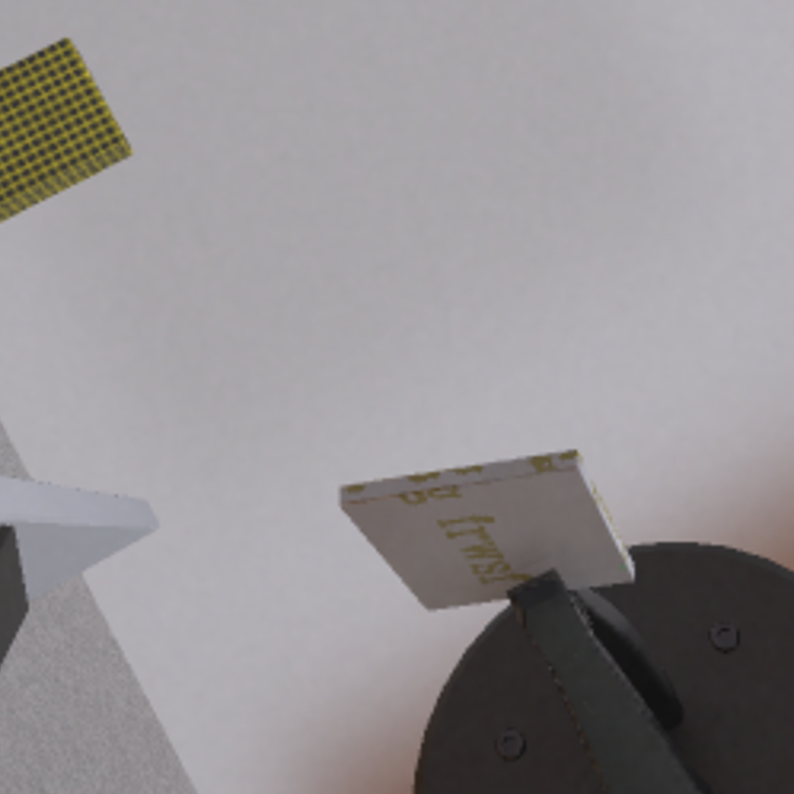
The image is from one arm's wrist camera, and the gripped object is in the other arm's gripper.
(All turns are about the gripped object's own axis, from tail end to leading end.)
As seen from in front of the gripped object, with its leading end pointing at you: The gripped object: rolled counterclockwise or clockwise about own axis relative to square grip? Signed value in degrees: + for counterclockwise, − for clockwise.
-19

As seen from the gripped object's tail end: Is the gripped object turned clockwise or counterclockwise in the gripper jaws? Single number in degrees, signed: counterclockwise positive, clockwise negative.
19

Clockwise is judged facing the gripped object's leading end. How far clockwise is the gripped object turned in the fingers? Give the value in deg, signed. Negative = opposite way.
19
